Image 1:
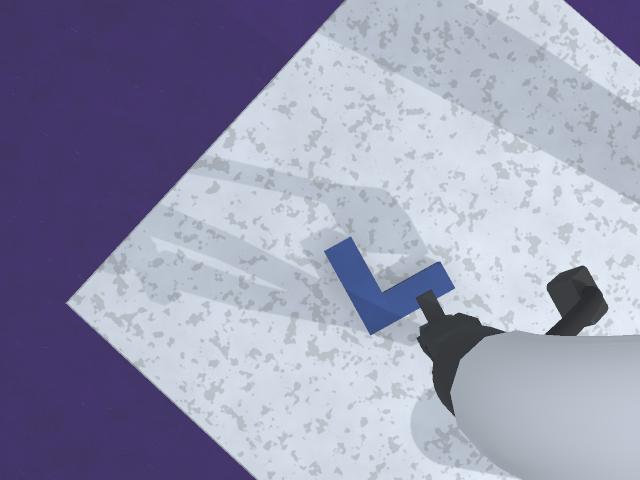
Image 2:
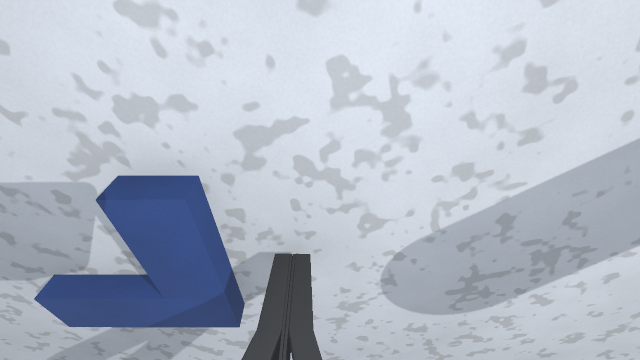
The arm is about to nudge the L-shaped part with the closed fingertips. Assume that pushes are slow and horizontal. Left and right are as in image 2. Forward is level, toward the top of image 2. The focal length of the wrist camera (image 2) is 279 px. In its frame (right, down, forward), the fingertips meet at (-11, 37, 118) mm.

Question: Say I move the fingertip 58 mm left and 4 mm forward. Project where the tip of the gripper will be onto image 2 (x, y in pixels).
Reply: (153, 260)

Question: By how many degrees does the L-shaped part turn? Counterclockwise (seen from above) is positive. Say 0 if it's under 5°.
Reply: 13
